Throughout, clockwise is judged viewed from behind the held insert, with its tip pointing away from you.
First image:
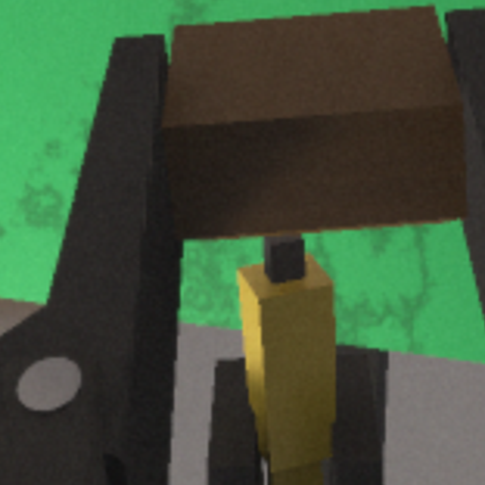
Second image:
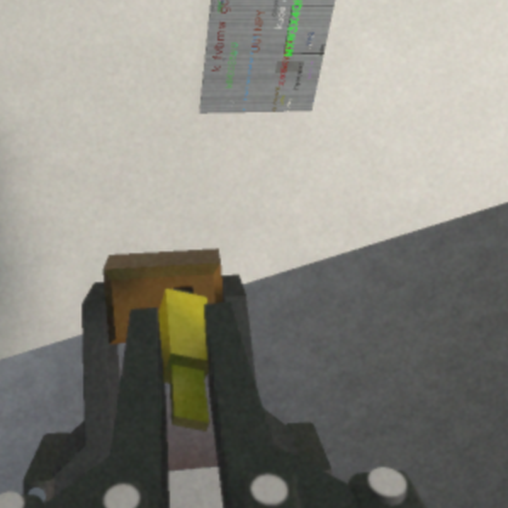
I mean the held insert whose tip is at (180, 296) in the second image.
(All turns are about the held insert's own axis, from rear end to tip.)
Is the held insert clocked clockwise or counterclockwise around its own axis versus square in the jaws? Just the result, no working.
clockwise
